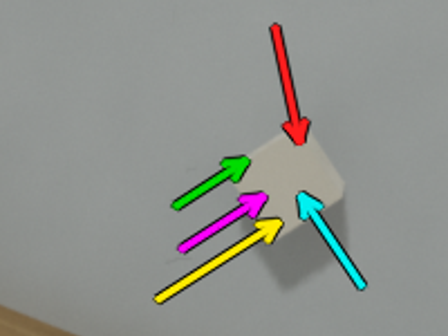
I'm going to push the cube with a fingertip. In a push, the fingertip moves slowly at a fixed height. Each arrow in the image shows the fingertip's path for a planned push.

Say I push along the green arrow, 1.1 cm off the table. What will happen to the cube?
It slides, and turns clockwise by about 30° (seen from above).
